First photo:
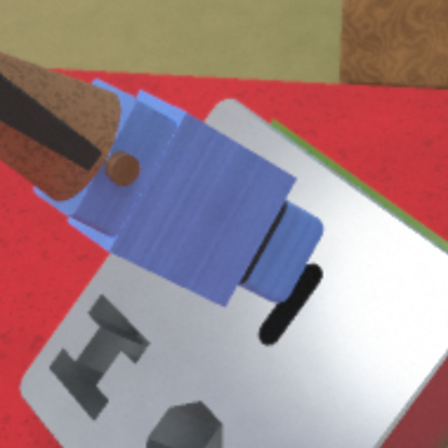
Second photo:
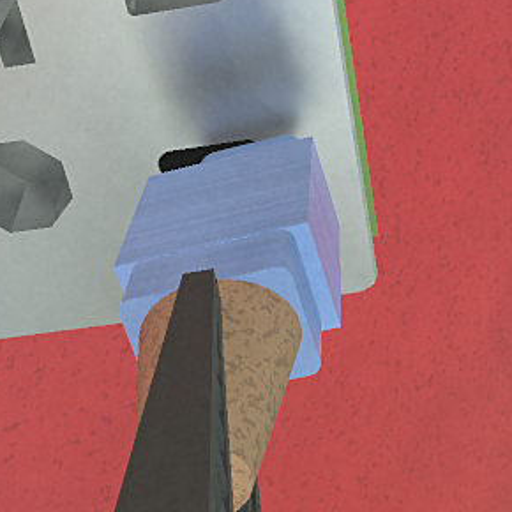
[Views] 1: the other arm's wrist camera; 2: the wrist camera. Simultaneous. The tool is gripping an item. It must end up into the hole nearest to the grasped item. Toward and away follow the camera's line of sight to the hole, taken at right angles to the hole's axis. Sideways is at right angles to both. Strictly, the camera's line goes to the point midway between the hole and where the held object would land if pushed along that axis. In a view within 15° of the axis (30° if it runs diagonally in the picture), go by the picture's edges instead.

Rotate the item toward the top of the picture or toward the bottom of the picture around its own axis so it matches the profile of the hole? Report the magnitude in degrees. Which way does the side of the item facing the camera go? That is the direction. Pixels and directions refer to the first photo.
7.2° down
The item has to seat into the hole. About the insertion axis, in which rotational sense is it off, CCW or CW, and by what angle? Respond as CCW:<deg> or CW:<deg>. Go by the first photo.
CCW:7.2
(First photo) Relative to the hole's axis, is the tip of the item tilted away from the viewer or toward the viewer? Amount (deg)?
8.6° toward
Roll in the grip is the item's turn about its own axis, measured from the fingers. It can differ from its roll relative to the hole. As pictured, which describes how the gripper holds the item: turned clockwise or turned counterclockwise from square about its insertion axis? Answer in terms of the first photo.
It's held turned counterclockwise from square.
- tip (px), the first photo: [297, 261]
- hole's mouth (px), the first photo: [290, 304]
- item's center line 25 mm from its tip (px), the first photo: [220, 219]
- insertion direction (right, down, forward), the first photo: [0.61, 0.37, 0.70]
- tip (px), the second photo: [252, 156]
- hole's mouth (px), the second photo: [210, 159]
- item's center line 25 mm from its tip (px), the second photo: [241, 214]
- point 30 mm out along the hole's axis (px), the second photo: [204, 247]
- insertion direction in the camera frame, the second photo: [0.03, -0.47, 0.88]
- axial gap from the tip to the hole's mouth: 5 mm
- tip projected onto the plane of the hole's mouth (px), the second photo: [252, 145]
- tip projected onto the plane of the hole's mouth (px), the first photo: [308, 268]
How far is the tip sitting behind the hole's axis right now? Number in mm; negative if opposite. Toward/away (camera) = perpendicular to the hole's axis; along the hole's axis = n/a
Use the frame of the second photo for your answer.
-4
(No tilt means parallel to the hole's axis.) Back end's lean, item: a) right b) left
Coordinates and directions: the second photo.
b
